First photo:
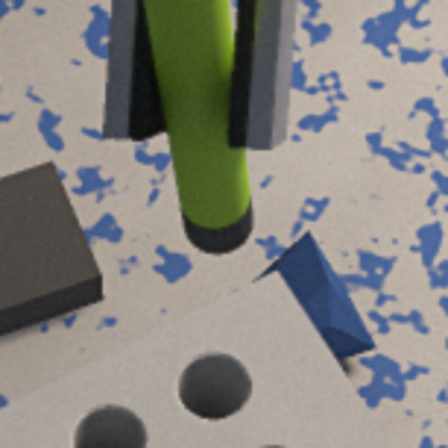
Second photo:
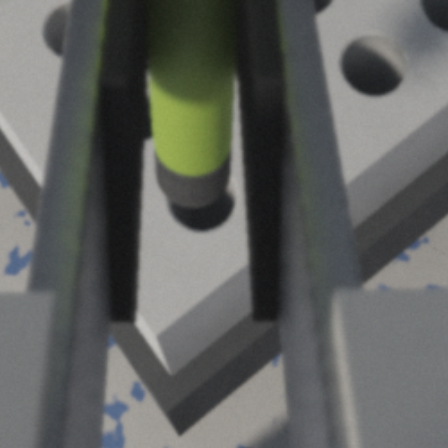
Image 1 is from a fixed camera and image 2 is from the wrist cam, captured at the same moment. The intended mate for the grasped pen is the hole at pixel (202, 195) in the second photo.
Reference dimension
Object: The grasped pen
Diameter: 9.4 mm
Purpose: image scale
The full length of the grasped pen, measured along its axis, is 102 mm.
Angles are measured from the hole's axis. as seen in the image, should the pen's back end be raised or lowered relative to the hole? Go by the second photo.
it should be lowered.
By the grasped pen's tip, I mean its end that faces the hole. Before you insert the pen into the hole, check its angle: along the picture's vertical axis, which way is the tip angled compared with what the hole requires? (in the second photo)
Down
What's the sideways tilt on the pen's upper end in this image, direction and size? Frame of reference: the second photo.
Right, 2.3°
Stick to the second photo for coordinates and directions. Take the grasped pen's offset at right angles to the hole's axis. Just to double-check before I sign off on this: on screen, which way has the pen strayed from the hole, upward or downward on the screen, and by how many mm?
Downward, 6.4 mm
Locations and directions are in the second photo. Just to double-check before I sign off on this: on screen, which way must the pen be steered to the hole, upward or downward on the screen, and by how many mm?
Upward, 6.4 mm
